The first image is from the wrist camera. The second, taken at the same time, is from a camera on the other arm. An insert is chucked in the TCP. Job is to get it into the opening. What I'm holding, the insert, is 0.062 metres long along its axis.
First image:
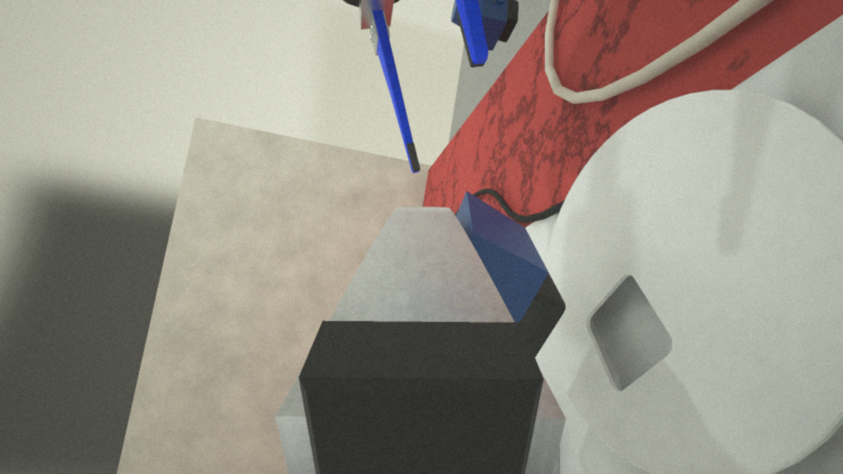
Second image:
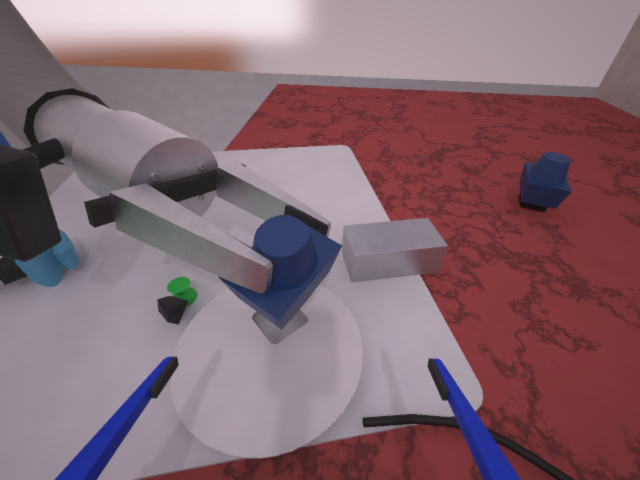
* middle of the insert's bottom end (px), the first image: (538, 314)
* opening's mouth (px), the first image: (622, 331)
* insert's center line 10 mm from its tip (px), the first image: (513, 305)
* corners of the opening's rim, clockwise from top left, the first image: (628, 269), (677, 347), (615, 395), (583, 320)
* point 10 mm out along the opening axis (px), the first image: (597, 328)
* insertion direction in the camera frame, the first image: [0.97, 0.17, 0.16]
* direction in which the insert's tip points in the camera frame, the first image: [0.94, 0.33, 0.08]
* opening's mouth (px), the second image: (280, 317)
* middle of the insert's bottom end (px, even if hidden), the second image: (286, 294)
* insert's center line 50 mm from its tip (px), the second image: (283, 248)
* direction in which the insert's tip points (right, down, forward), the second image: [-0.07, 0.64, 0.77]
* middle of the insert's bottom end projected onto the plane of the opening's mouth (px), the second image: (288, 320)
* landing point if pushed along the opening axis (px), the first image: (609, 324)

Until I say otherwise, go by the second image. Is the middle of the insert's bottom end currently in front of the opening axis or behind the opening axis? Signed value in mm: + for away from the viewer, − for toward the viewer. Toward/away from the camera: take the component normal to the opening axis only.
-3.2

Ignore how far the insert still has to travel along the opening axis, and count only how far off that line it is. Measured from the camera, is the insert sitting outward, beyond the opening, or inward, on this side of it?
Inward

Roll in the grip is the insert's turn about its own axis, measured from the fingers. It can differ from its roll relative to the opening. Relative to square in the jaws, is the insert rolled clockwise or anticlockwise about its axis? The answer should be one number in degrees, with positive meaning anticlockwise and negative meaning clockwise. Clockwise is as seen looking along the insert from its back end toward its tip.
0

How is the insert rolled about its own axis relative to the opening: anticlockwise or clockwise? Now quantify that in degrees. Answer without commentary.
anticlockwise, 15 degrees

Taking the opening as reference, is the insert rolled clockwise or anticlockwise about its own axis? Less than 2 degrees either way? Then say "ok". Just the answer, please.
anticlockwise

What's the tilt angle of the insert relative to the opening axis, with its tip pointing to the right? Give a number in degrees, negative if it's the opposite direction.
-1

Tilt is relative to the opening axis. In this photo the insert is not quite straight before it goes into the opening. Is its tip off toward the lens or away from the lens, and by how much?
Away from the lens, 11°

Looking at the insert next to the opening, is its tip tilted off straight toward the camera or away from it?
Its tip is tilted off away from the camera.

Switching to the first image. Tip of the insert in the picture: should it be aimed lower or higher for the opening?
higher

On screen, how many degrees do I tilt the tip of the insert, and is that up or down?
10°, up
